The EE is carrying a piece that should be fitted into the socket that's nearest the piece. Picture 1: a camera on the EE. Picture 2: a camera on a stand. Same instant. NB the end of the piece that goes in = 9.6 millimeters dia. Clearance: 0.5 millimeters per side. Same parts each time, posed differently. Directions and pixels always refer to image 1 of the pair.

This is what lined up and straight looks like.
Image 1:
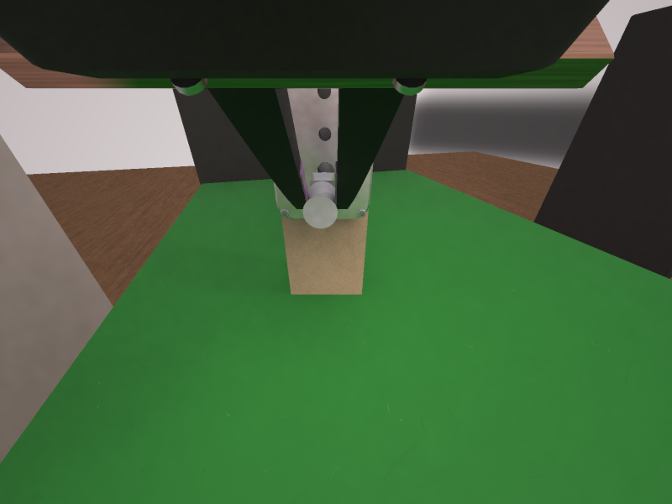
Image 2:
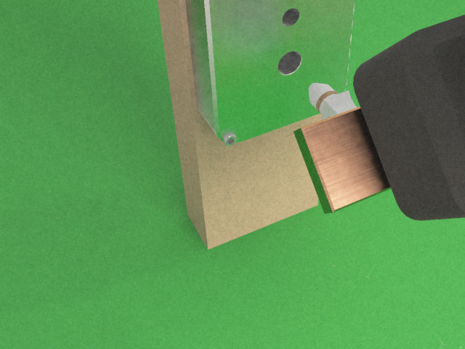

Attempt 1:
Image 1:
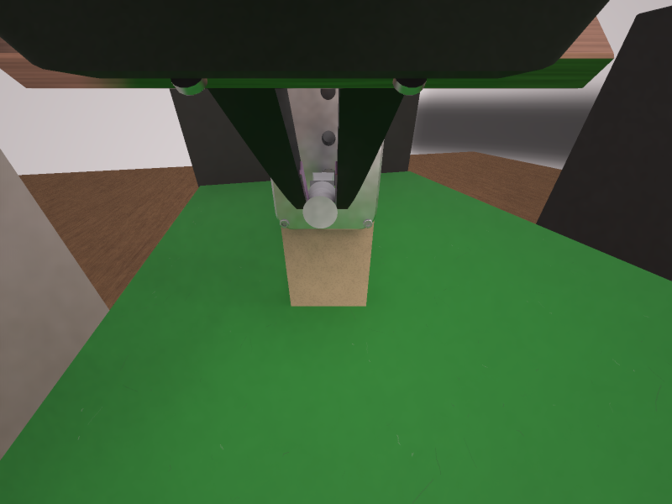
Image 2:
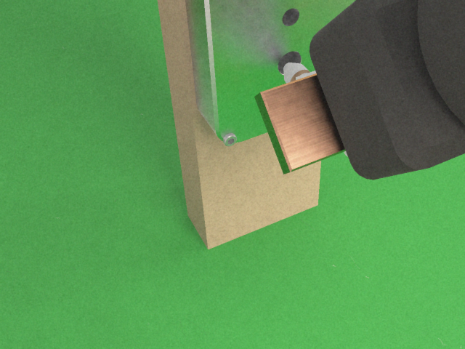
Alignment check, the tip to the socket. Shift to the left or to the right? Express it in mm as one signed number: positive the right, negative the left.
2
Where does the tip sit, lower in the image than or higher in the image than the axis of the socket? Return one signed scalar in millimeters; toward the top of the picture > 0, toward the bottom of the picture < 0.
1
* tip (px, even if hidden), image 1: [324, 178]
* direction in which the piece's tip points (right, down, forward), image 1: [0.00, -0.52, 0.86]

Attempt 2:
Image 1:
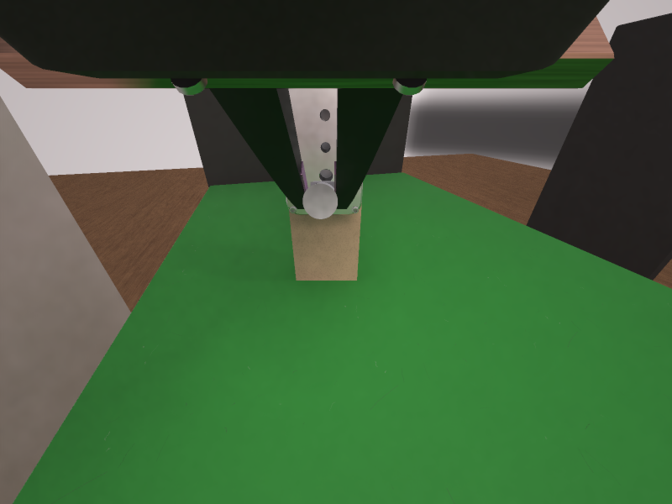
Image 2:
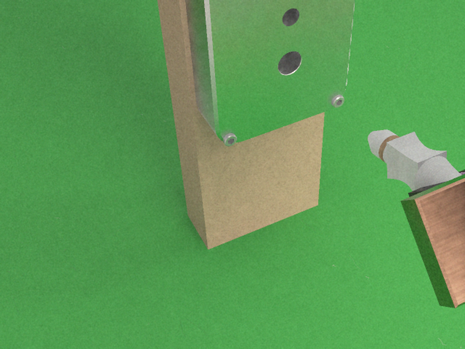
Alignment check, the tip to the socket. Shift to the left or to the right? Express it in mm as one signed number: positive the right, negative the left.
-1
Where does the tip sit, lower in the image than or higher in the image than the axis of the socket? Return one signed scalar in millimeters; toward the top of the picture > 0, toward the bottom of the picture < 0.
4
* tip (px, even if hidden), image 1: [324, 192]
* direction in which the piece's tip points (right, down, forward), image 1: [0.00, -0.29, 0.96]

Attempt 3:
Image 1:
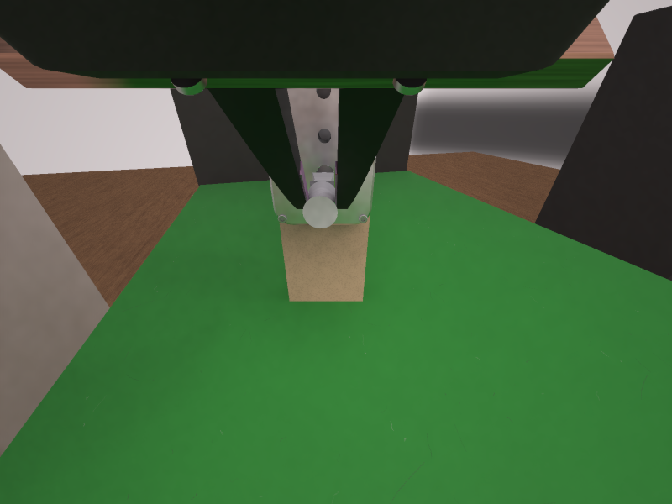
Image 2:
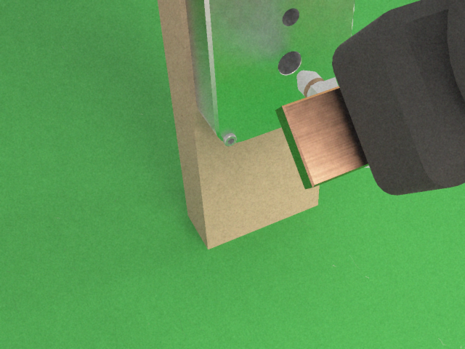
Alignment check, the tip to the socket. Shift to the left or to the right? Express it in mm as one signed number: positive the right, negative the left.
0
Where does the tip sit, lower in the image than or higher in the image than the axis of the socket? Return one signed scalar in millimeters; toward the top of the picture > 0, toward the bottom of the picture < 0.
0
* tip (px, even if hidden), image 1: [324, 178]
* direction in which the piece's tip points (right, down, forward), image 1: [0.00, -0.52, 0.86]

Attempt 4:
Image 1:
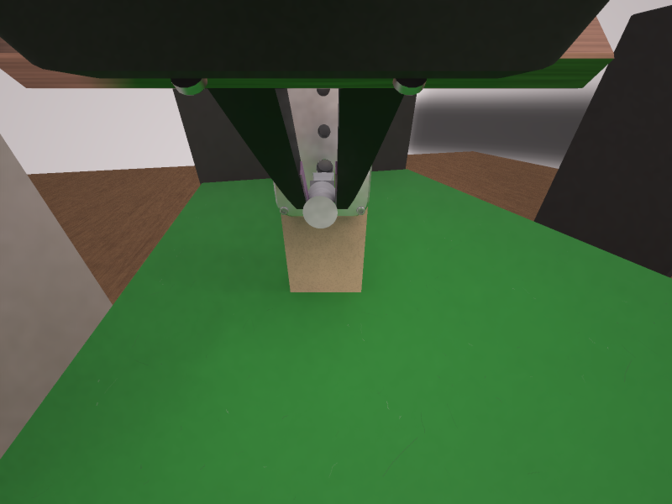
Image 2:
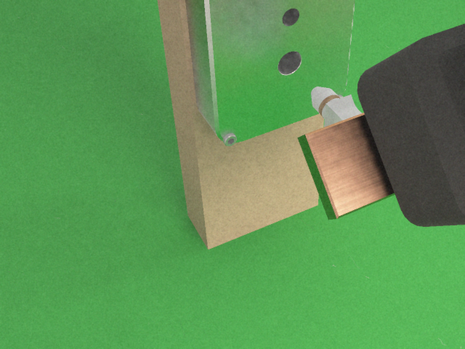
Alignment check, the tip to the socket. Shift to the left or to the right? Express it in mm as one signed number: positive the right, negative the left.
-1
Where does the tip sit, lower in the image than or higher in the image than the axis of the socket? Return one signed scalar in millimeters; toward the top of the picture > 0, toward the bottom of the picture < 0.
-1
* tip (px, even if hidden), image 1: [324, 178]
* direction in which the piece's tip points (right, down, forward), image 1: [0.00, -0.52, 0.86]
